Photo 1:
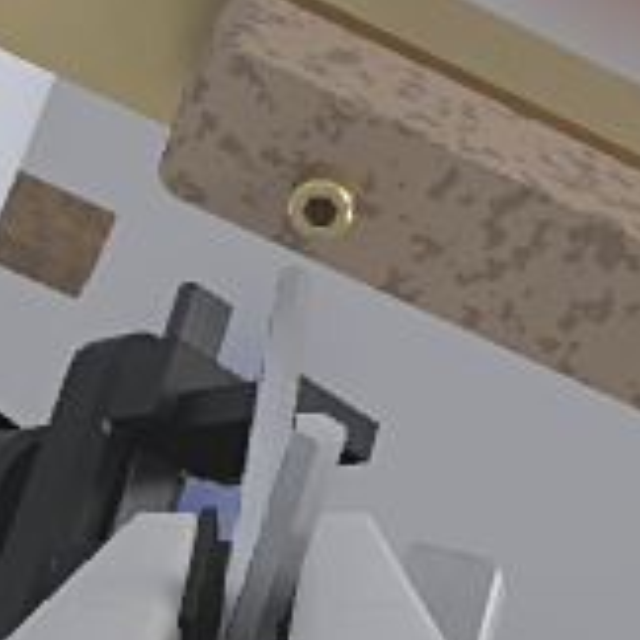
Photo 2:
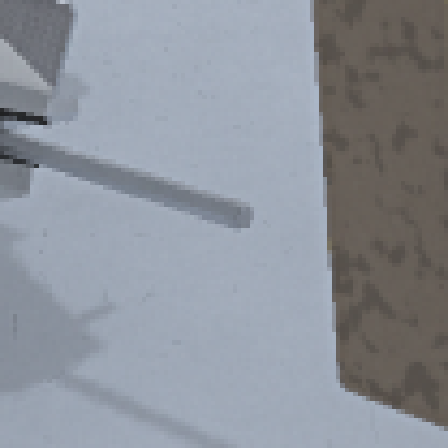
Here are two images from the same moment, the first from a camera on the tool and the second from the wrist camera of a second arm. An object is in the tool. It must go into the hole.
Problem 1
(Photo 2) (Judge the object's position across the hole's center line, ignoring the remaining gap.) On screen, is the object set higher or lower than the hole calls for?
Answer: lower
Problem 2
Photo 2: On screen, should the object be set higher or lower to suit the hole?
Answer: higher
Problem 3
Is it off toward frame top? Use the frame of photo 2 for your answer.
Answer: No
